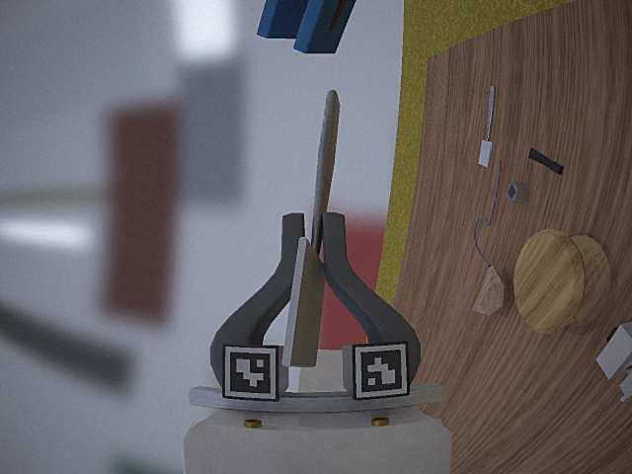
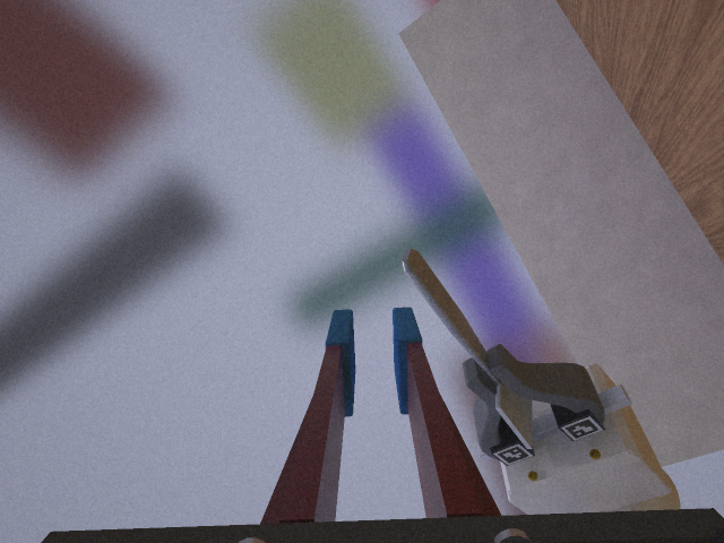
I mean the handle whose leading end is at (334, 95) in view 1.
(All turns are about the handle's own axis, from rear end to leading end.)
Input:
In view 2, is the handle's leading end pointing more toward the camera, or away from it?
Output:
Toward

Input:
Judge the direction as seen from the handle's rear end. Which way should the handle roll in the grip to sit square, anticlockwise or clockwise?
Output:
Clockwise

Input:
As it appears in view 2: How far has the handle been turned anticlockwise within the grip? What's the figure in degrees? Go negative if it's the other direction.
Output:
-14

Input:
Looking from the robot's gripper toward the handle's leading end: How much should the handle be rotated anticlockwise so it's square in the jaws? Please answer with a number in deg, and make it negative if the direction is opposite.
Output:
-14

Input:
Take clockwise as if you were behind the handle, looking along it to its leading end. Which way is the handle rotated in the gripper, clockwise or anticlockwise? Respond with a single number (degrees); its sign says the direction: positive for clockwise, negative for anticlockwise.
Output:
-14
